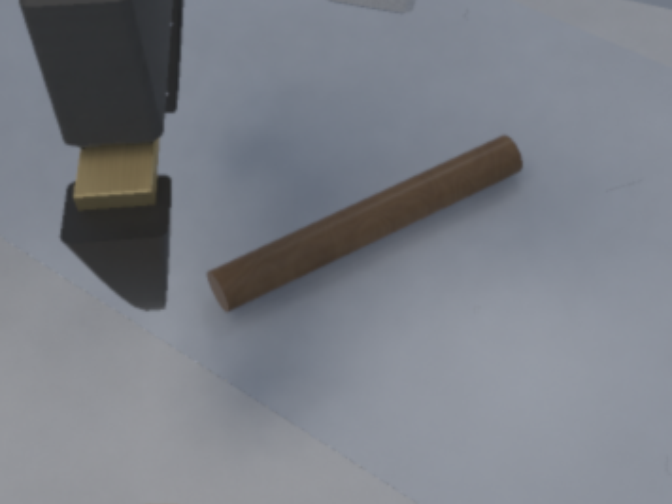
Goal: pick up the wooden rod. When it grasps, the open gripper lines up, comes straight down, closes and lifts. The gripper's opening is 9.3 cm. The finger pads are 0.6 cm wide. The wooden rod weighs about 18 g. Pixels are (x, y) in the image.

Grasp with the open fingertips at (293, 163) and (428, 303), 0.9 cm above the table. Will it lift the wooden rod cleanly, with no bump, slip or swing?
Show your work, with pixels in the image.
Way in: clear.
The fingers overlap it by 0.8 cm from their tips.
Width at the pads: 1.6 cm
Once gripped, the pads press on it about 5° from head-on.
Weight: about 18 g
Center of mass: (372, 219), 0.8 cm horizontally from the middle of where it's gripped
The pads can hold that.
Answer: Yes
